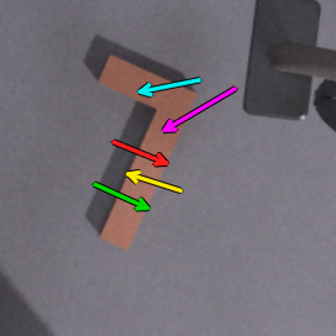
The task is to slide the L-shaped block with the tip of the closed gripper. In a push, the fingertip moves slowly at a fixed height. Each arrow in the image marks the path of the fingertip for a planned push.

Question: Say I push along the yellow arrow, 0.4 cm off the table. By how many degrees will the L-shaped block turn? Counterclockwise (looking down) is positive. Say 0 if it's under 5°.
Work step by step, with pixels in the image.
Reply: The push goes from (180, 190) to (128, 174).
In the image, it goes mostly left.
The center of mass is at (144, 142).
The push's line passes below the center of mass.
Pushing left, below the center of mass, turns it clockwise.
Answer: -20
